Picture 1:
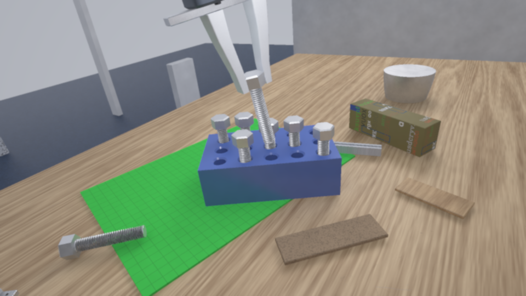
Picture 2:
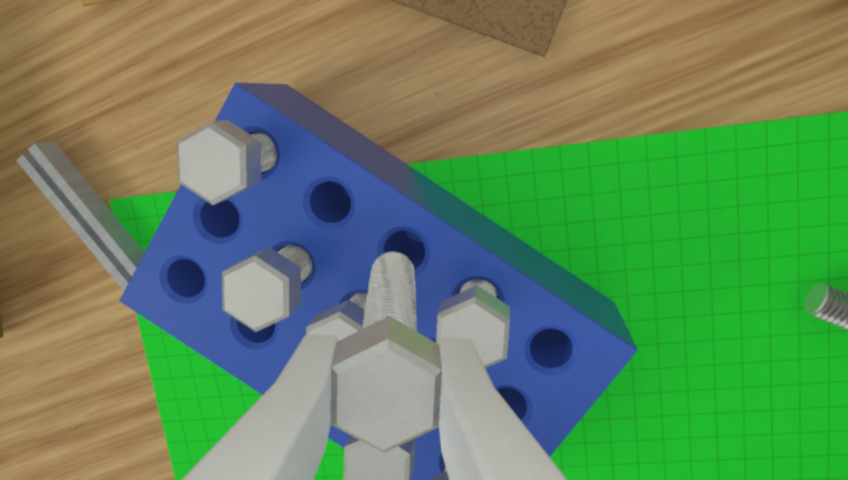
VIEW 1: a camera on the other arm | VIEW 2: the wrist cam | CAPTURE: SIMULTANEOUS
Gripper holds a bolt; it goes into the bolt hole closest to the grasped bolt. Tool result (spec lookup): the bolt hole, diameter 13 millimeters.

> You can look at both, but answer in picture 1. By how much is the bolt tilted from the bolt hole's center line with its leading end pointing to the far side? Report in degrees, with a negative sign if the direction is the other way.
+3

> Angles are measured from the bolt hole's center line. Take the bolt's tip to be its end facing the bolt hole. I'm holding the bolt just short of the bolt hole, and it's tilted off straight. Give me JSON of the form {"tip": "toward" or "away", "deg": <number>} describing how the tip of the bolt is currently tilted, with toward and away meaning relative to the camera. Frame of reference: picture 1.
{"tip": "away", "deg": 3}

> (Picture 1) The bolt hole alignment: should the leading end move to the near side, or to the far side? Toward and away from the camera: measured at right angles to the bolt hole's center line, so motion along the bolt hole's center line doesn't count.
Near side

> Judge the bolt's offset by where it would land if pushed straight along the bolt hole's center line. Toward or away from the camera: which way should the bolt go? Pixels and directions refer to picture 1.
Toward the camera

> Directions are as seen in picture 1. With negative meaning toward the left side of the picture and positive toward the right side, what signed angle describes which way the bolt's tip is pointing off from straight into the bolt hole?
+9°
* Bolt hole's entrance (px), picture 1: [271, 156]
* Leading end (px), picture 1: [269, 140]
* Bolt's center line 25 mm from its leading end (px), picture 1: [263, 119]
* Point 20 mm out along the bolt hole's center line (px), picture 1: [269, 139]
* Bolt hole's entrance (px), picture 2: [403, 252]
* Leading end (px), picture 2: [392, 271]
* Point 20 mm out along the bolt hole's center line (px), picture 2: [391, 270]
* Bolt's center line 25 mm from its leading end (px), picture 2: [391, 303]
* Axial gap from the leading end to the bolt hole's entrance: 18 mm
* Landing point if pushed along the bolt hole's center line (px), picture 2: [403, 255]
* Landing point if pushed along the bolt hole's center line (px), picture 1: [270, 156]

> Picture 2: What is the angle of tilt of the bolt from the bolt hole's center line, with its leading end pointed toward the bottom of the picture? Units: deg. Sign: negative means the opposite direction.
-2
